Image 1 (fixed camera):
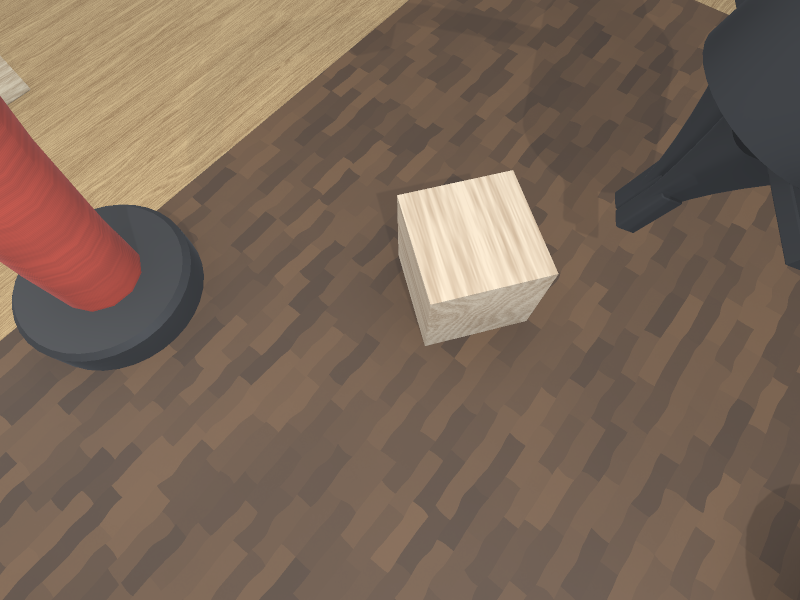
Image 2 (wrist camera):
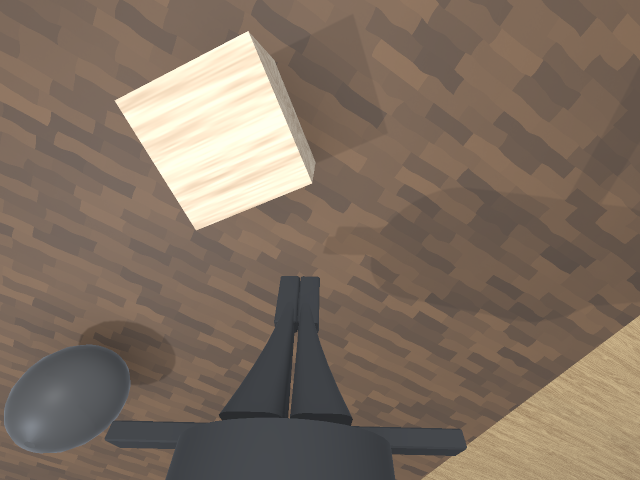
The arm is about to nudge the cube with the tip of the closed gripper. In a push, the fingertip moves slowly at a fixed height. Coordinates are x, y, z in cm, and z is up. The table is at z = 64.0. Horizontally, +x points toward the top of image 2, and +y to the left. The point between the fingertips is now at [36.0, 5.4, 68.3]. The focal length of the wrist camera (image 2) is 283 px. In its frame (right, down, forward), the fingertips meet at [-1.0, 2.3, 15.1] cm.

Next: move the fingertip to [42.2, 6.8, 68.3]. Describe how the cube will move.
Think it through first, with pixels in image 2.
The push goes from [300, 282] to [264, 162].
In image 2, it goes mostly up.
The center of mass is at [238, 138]. Projected to the push's height, it's at [228, 141].
The push's line passes right of the center of mass.
Pushing up, right of the center of mass, turns it counterclockwise.
Answer: It slides, and turns counterclockwise by about 5° (seen from above).

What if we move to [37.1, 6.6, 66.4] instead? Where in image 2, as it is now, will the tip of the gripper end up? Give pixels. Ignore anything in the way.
[280, 247]

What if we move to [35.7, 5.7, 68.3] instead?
[295, 286]
